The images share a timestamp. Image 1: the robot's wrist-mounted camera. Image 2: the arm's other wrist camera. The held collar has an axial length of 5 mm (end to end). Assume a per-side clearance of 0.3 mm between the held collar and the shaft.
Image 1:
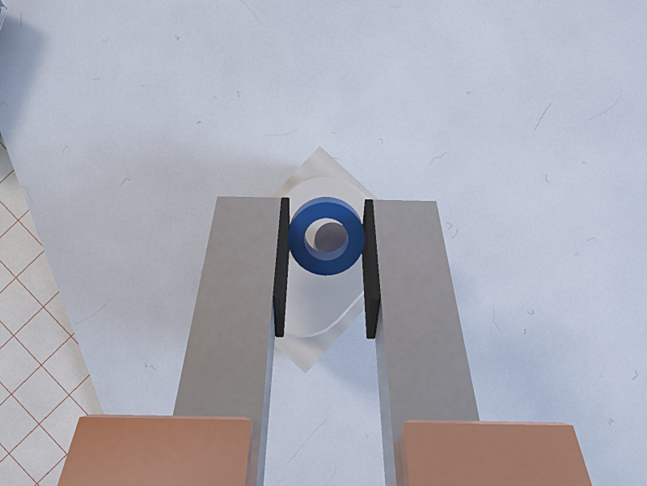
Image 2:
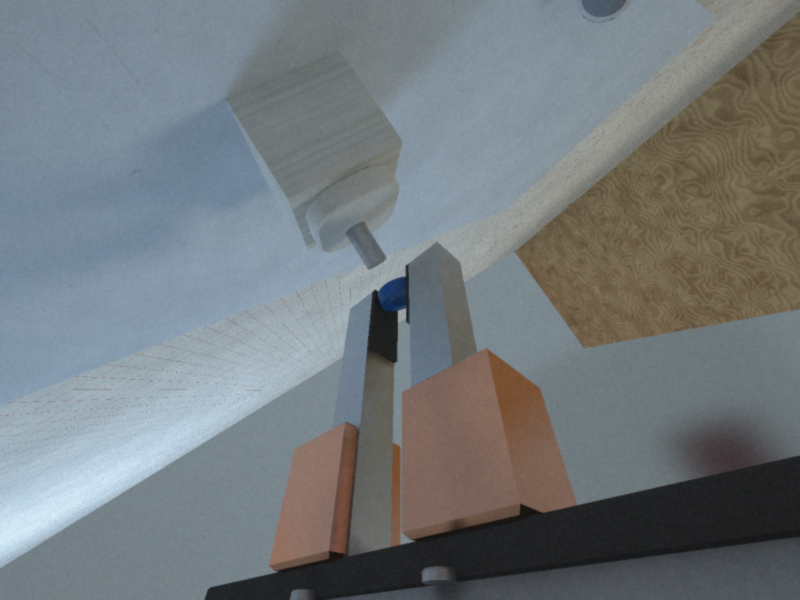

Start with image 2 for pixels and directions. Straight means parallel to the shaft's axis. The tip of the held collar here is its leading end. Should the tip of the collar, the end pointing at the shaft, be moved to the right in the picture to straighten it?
No

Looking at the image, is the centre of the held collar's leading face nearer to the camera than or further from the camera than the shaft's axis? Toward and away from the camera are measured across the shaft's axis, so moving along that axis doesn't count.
Nearer

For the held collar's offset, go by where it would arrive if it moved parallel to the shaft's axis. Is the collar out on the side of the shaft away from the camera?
No

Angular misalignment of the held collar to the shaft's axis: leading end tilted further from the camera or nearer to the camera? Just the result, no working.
Further

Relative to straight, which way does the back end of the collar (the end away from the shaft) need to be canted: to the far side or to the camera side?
Far side
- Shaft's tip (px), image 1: x=332, y=240
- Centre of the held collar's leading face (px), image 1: x=326, y=232
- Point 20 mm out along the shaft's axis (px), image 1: x=337, y=227
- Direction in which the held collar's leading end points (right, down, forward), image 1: [-0.01, -0.29, 0.96]
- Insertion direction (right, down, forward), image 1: [-0.04, 0.11, 0.99]
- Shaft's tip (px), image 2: x=377, y=263
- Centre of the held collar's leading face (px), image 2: x=398, y=287
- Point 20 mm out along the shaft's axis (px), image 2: x=407, y=312
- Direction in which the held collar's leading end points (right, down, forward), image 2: [-0.32, -0.85, 0.41]
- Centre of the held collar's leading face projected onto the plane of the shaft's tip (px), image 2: x=381, y=260
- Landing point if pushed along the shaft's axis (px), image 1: x=324, y=239

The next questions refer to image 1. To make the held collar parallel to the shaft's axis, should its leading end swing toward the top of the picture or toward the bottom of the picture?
Down

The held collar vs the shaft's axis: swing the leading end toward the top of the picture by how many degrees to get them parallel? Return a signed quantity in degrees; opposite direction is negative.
-23
